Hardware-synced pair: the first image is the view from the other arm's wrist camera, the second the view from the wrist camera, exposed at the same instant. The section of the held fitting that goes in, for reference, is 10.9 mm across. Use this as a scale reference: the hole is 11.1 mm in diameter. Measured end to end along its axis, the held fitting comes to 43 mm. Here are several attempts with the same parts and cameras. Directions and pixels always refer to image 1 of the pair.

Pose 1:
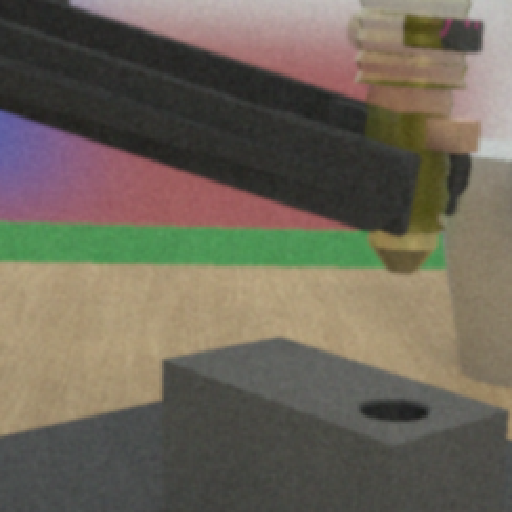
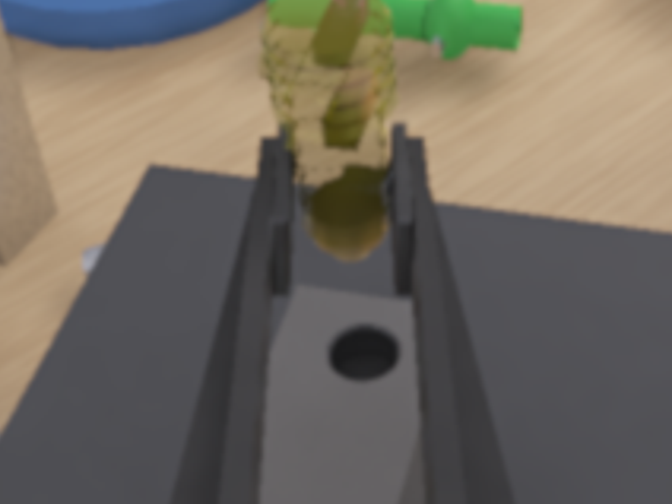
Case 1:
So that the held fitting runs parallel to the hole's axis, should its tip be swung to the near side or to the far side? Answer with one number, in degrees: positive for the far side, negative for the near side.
0
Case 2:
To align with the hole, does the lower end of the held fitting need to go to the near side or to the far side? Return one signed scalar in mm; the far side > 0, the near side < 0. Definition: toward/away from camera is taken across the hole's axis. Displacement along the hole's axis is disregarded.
-0.1
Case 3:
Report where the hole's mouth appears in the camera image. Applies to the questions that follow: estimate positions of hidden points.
(394, 409)
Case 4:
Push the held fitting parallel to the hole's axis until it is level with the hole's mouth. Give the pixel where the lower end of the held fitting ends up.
(394, 409)

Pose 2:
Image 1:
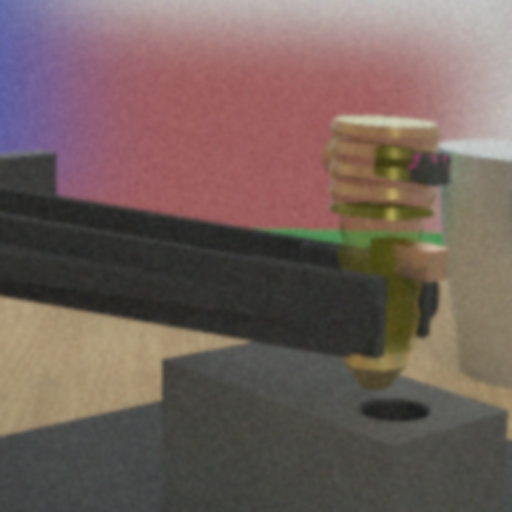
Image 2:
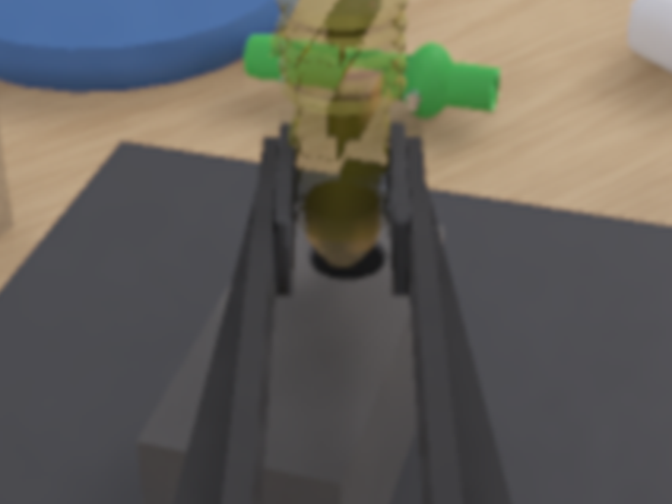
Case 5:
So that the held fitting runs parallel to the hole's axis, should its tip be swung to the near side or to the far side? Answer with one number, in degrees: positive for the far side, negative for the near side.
0
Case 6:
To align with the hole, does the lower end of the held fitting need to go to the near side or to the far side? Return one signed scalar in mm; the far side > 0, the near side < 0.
-2.8
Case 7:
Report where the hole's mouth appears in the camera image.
(394, 409)
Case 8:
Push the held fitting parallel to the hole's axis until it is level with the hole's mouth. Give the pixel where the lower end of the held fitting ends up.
(373, 403)

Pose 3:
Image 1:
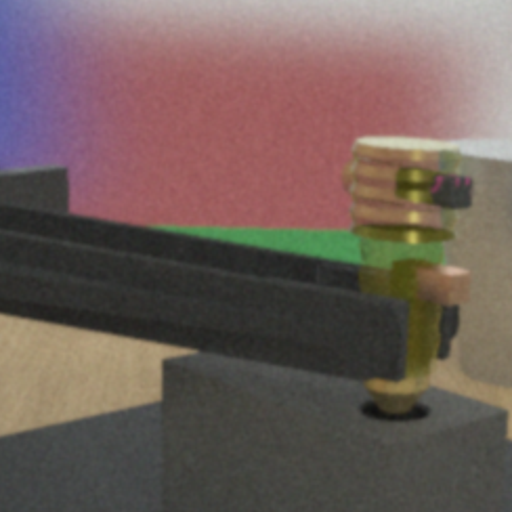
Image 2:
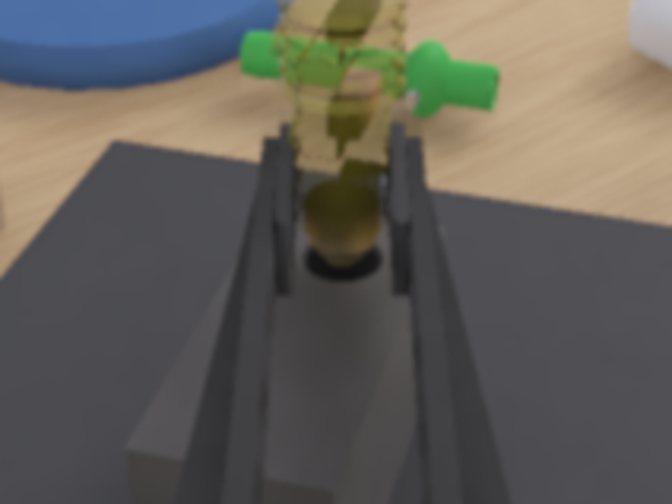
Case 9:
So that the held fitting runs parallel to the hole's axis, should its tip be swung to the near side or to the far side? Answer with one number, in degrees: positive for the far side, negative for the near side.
0
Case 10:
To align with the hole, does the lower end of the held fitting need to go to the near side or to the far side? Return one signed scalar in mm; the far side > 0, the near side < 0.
0.0
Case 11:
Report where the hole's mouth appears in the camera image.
(394, 409)
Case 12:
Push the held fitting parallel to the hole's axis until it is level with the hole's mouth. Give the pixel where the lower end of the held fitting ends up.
(394, 409)

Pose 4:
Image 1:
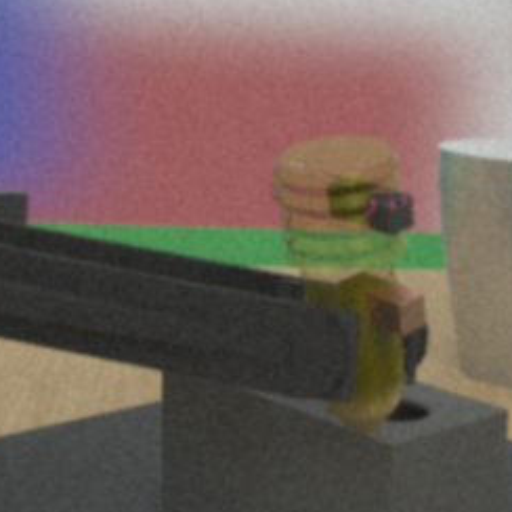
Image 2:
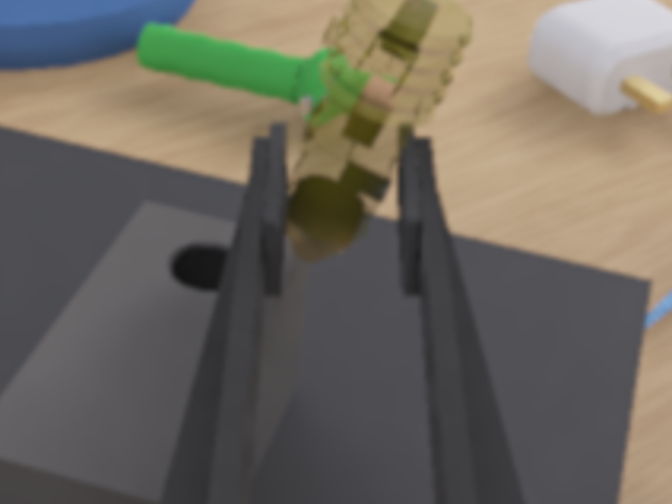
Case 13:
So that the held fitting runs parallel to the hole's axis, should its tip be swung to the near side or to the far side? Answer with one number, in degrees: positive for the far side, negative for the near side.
-13
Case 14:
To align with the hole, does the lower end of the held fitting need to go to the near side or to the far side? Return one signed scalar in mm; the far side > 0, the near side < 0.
13.7
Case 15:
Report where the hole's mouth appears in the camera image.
(394, 409)
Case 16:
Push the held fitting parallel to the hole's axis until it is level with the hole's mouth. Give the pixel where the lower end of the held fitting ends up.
(365, 436)

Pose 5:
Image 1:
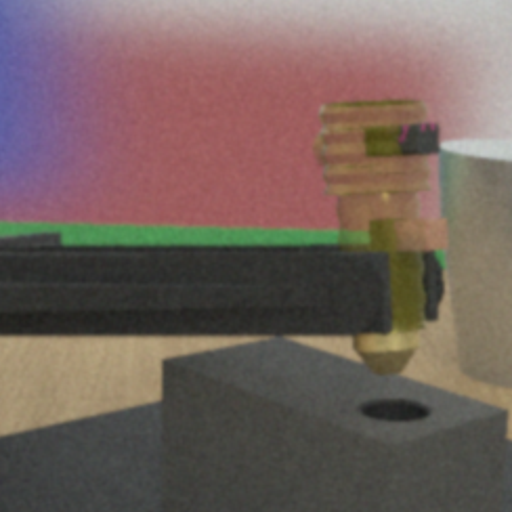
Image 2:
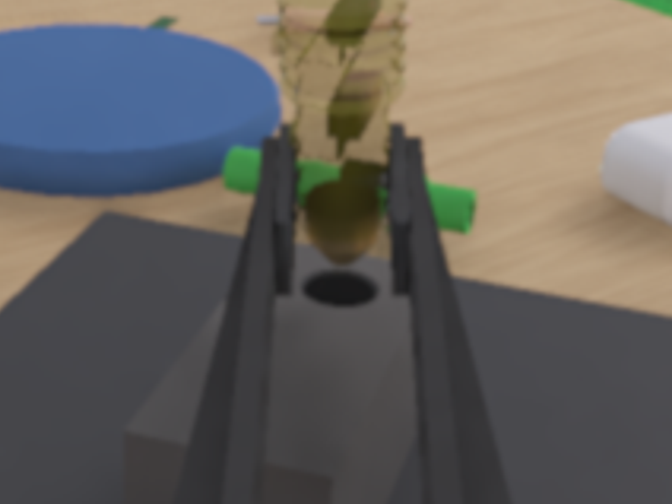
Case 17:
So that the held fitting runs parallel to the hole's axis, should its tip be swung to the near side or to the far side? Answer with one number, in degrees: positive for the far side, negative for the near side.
7
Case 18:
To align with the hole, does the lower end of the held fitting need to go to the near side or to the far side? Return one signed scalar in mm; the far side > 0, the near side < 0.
-0.7
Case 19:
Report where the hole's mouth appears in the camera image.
(394, 409)
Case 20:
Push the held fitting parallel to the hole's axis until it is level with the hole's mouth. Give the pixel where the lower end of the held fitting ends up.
(386, 408)
